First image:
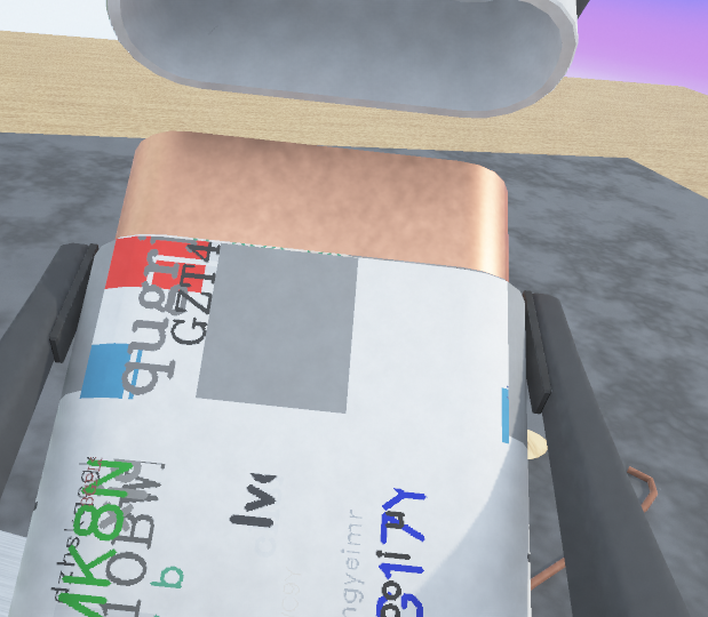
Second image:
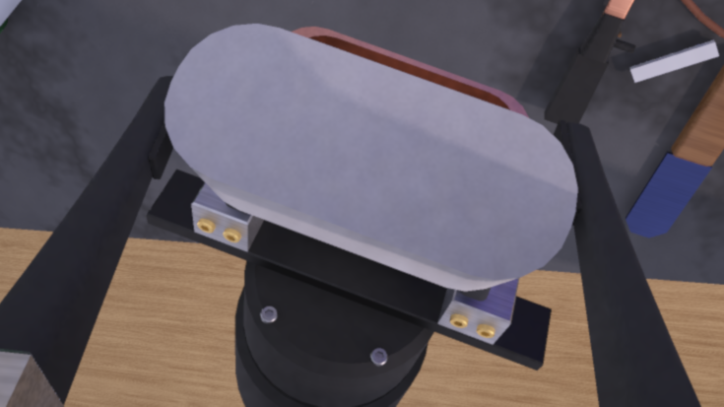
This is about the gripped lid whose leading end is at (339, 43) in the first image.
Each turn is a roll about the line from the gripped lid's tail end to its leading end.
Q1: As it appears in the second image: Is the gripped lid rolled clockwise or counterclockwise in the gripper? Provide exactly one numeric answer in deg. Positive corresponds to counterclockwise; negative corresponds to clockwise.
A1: -14
